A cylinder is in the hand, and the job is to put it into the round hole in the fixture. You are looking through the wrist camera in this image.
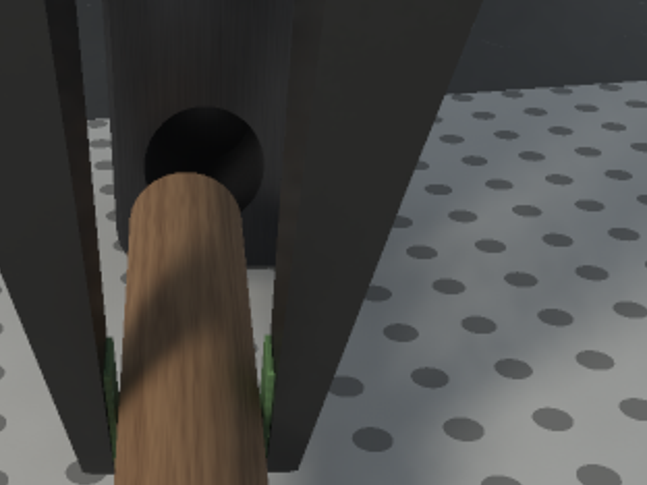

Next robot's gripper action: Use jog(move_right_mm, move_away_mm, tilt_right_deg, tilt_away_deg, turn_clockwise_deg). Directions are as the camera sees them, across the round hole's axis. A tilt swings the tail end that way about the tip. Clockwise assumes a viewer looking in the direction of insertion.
jog(3.6, -4.1, 0, -5, 0)
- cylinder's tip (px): (185, 225)
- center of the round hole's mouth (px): (204, 168)
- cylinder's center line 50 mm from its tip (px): (189, 410)
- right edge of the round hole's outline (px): (264, 165)
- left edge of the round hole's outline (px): (144, 170)
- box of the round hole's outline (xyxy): [144, 106, 264, 224]
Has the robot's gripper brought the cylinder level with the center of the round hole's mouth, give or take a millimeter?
no
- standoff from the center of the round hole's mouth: 15.0 mm
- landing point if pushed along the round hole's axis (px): (185, 190)
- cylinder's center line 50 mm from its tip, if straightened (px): (187, 386)
